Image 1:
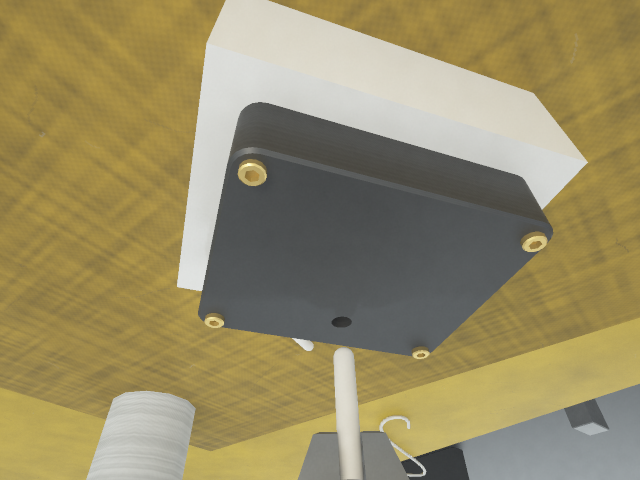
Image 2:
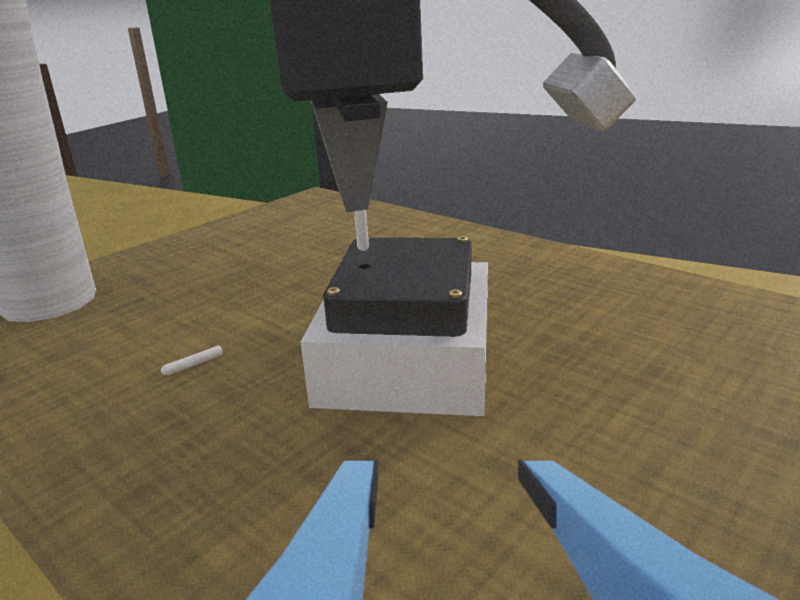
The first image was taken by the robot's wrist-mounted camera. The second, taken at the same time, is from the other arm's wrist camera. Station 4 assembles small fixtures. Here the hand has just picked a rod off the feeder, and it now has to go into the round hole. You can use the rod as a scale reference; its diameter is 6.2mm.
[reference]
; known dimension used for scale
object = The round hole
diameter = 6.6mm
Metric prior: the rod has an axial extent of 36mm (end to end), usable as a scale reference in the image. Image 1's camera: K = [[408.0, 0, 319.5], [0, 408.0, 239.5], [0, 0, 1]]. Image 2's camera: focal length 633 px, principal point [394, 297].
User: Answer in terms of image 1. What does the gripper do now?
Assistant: It's lined up and straight, so slide it straight in.
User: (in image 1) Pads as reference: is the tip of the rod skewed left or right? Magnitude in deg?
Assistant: 0 deg
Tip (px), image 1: [343, 348]
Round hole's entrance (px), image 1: [341, 322]
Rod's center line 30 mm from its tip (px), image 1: [350, 456]
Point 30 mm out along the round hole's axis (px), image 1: [347, 418]
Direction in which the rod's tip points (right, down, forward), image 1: [-0.02, -0.74, 0.68]
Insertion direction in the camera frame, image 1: [-0.01, -0.73, 0.69]
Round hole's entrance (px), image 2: [364, 266]
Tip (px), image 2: [363, 250]
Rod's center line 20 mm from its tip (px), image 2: [360, 214]
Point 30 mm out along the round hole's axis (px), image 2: [360, 213]
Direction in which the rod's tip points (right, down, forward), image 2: [0.06, 0.89, 0.45]
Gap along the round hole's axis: 9 mm
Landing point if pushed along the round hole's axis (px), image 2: [364, 266]
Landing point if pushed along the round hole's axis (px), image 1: [341, 322]
